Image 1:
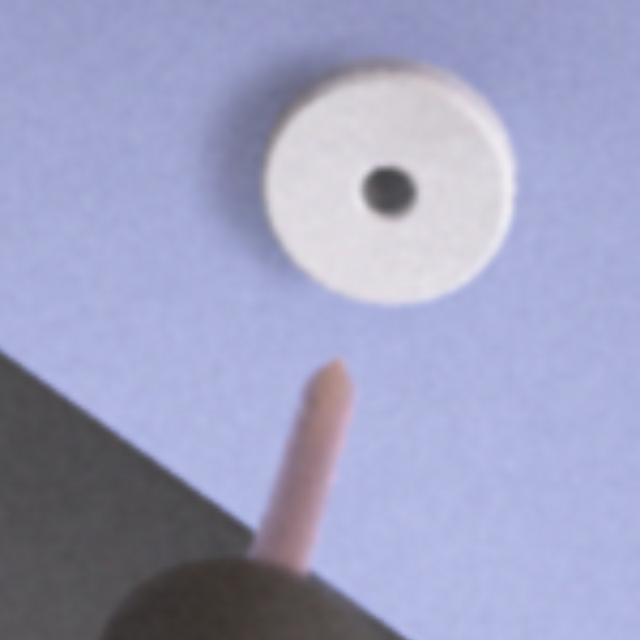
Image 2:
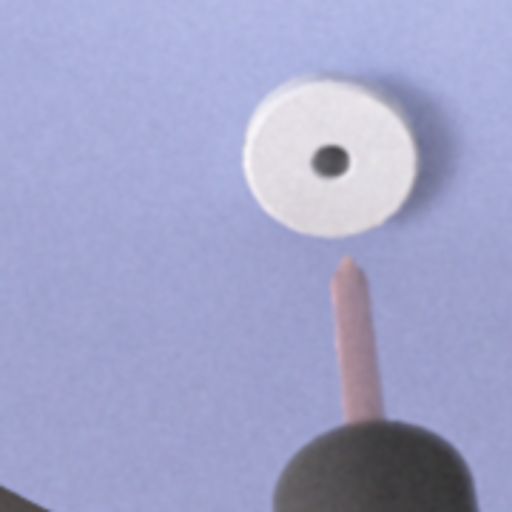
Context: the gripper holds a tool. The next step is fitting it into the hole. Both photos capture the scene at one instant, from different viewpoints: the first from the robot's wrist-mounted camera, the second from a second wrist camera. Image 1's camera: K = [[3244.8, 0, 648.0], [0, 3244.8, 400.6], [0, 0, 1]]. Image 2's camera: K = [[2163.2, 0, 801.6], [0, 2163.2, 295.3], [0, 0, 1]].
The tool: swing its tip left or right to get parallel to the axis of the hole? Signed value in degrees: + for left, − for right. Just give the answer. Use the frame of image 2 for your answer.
-2.5

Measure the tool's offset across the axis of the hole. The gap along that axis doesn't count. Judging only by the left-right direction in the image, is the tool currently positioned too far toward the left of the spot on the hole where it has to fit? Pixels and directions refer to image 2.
No

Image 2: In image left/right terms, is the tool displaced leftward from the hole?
No

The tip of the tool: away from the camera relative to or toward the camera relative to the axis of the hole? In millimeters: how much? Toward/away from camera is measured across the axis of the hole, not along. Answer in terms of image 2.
toward, 0.9 mm

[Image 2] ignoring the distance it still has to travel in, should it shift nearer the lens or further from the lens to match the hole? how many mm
further from the lens, 0.9 mm

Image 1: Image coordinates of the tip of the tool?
(339, 359)

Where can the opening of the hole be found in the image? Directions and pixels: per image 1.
(385, 193)

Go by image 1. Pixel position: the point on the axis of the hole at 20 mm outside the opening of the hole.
(355, 367)

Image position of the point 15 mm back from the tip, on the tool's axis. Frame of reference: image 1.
(294, 509)

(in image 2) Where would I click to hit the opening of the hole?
(333, 163)

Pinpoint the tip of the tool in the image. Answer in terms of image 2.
(347, 257)

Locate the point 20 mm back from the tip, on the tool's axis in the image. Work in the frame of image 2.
(364, 413)

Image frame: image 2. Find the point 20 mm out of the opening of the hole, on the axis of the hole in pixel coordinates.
(334, 286)

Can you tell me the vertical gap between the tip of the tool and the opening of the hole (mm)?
17.5 mm

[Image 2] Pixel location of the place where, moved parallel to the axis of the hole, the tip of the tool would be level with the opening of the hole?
(345, 152)

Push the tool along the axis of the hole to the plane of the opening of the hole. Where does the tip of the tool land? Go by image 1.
(367, 208)

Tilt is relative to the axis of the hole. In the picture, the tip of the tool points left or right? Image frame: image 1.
right

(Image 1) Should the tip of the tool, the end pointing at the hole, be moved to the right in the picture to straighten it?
No

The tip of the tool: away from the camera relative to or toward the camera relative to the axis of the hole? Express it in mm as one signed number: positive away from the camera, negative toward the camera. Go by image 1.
1.0

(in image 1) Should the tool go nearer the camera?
Yes
